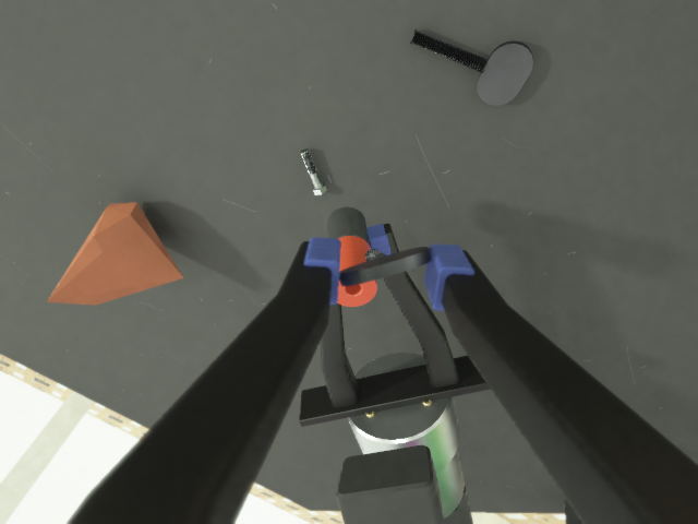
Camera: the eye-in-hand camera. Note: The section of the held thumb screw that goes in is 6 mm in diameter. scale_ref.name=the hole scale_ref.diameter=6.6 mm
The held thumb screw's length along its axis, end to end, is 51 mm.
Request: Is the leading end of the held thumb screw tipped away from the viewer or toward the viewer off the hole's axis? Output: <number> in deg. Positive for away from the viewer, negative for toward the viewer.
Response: 35
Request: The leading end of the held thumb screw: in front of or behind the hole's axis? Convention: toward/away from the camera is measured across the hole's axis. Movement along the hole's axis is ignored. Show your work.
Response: Leading end at [372, 256], hole at [353, 289]
Gap along the axis ≈ 1.7 mm
Pushed straight in, it lands at [372, 253]
Its miss has a component of 33.2 px toward the viewer
Scale that way ≈ 1.93 px/mm
Offset = 33.2 / 1.93 = 17.2 mm
So: In front
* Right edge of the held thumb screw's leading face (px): [380, 255]
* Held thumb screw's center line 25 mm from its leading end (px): [378, 261]
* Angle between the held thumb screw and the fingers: 22 degrees
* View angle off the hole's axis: 43 degrees
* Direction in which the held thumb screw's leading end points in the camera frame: [-0.01, -0.09, 1.00]
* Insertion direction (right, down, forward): [-0.06, -0.64, 0.77]
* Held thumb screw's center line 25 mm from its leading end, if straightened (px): [381, 303]
